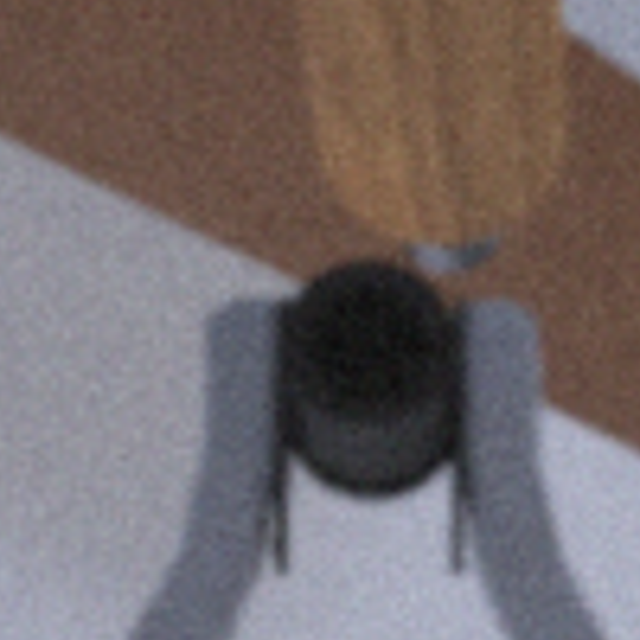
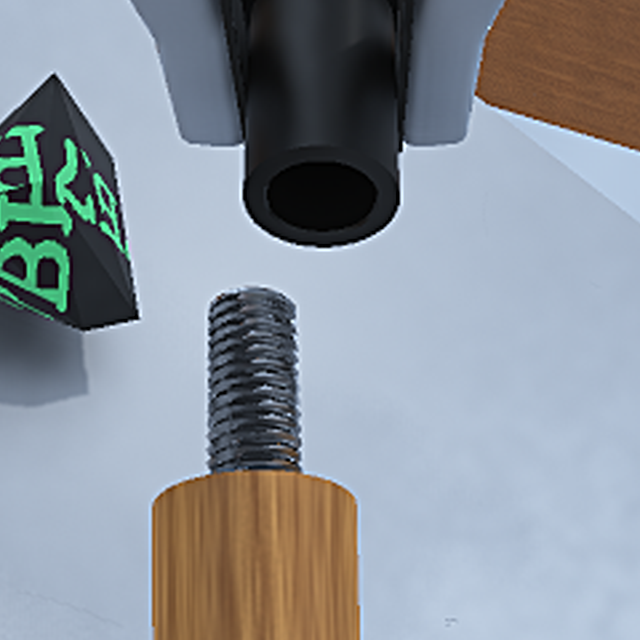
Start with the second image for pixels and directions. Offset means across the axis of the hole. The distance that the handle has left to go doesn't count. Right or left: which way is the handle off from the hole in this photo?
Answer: It's off to the left.
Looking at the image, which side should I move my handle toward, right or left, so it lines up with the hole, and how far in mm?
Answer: Right, 7.2 mm
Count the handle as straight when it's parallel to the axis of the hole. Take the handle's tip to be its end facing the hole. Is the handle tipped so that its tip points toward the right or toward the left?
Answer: Its tip points toward the left.
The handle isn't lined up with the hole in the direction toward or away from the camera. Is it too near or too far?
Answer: Too far
